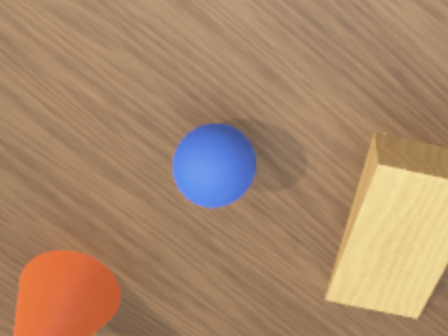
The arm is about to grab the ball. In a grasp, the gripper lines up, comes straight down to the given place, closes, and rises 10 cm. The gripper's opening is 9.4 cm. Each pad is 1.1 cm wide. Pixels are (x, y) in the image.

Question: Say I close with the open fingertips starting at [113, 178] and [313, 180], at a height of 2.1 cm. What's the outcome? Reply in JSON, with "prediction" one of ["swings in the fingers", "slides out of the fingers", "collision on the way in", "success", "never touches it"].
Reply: {"prediction": "success"}
